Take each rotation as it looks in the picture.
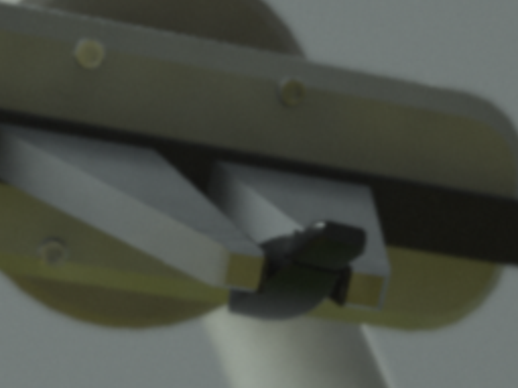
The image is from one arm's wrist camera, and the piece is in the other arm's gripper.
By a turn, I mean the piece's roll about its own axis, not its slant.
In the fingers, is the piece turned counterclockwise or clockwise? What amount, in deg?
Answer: Clockwise, 4°
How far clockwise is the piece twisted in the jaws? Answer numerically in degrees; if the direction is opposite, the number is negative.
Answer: 4
